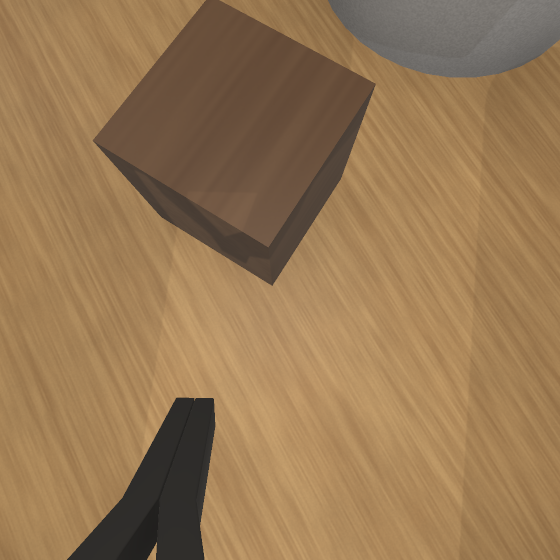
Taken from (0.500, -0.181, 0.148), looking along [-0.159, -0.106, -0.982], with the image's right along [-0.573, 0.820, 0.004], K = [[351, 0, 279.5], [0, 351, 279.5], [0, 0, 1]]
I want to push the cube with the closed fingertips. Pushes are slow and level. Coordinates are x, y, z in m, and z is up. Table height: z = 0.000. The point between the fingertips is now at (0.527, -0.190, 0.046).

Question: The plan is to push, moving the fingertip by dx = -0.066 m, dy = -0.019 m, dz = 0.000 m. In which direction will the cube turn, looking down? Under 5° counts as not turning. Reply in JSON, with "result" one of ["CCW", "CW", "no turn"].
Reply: {"result": "CCW"}

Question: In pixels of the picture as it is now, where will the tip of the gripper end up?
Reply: (277, 192)

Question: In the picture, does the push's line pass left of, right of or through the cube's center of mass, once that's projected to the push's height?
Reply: Right of it

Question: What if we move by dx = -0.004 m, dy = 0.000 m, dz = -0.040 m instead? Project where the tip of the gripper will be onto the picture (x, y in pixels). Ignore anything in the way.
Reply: (225, 385)

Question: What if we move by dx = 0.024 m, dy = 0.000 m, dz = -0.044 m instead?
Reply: (183, 446)
